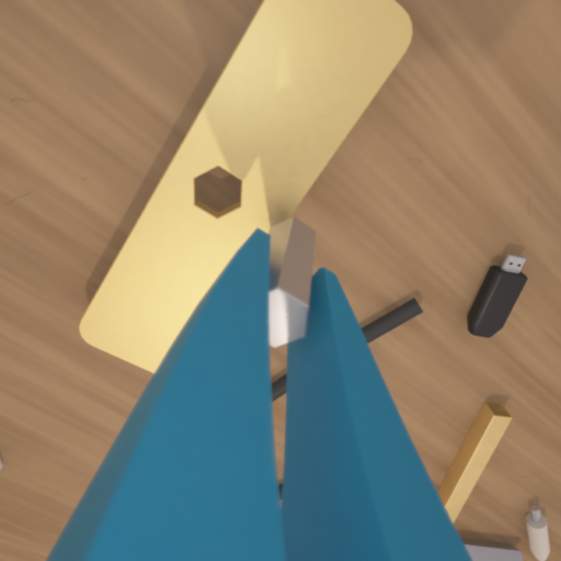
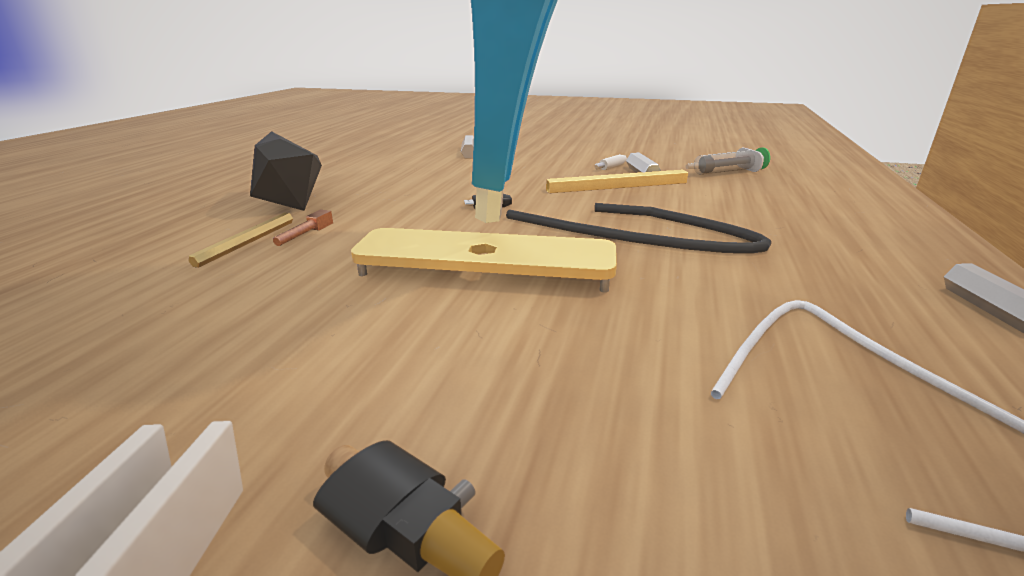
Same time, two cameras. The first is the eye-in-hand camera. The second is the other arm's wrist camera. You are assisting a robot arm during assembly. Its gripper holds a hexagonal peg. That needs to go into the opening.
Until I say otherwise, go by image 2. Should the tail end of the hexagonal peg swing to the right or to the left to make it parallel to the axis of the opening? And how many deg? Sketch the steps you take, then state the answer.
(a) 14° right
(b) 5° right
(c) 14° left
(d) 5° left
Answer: Tip at [488, 216]
10 mm back along its center line: [489, 201]
If it were straight, that would be at [487, 200]
The difference has a component of 1.4 px to the right
At about 1.68 px/mm, that's 1.4 / 1.68 = 0.8 mm
Its tail end leans asin(0.8 / 10) = 5° that way, so its tip points to the left
Final answer: d
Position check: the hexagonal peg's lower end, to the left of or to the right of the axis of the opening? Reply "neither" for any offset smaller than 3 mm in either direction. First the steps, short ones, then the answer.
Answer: Tip at [488, 216], opening at [482, 248]
Gap along the axis ≈ 9.6 mm
Pushed straight in, it lands at [488, 231]
Its miss has a component of 6.6 px to the right
Scale that way ≈ 1.7 px/mm
Offset = 6.6 / 1.7 = 3.9 mm
Final answer: Right
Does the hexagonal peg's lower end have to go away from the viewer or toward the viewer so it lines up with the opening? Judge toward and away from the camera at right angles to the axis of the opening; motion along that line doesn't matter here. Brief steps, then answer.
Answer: Image 2: tip at [488, 216], opening at [482, 248]
Image 1: tip at [292, 241], opening at [217, 193]
Let g be the gap along the axis, d the offset away from image 2's camera, and s the offset to the right in image 2
s ≈ 3.9 mm
In image 2 it looks 19.3 mm out along the axis: 0.92 g + 0.39 d = 19.3
In image 1 it looks 25.2 mm across the axis (right is positive): 0.98 d - 0.22 s = 25.2
Solving: g = 9.7 mm, d = 26.6 mm
Final answer: Toward
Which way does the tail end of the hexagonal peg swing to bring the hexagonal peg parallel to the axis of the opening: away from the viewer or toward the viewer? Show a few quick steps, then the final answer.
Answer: If it were straight, the hexagonal peg would be seen about 70° from end-on
It's seen about 61° from end-on
Its tail end leans 70 - 61 = 9° toward the viewer, so its tip points away from the viewer
Final answer: Away
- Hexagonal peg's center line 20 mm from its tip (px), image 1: [286, 268]
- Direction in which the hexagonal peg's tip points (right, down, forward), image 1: [0.11, -0.46, 0.88]
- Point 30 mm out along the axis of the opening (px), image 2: [480, 197]
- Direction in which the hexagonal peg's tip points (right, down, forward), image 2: [-0.09, 0.79, 0.60]
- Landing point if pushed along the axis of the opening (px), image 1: [289, 230]
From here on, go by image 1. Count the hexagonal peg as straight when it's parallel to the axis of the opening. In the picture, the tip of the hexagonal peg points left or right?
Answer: right
